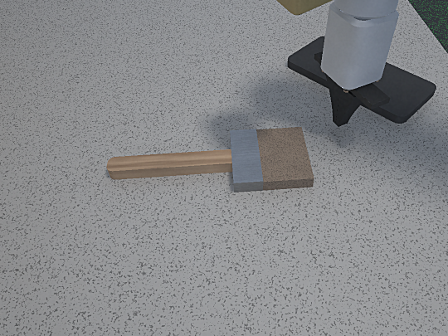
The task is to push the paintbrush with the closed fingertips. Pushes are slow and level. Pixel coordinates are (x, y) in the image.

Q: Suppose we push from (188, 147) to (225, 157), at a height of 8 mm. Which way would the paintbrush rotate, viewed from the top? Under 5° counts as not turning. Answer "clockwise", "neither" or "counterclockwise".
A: counterclockwise
